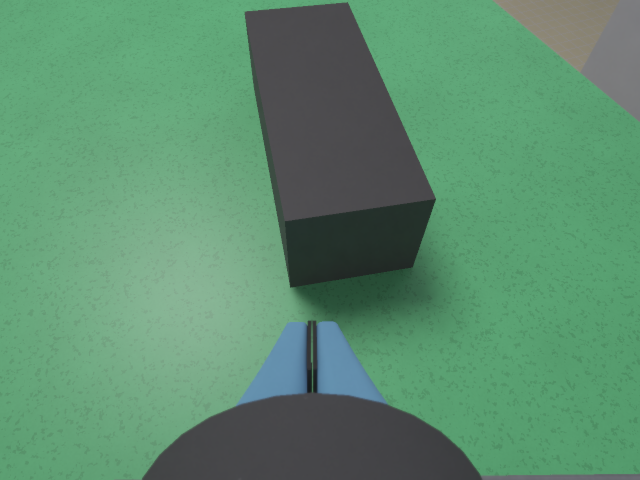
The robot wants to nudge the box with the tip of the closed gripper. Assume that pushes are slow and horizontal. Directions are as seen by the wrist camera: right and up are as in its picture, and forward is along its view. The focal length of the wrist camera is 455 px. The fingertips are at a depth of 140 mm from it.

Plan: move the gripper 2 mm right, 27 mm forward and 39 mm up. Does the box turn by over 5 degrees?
No.

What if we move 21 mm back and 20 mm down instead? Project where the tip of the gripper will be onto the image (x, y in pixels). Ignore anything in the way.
[310, 425]

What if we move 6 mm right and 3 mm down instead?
[330, 343]

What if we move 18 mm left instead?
[254, 333]

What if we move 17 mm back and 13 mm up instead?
[310, 299]

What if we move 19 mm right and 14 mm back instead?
[378, 345]

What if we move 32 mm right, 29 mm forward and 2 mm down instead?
[399, 324]
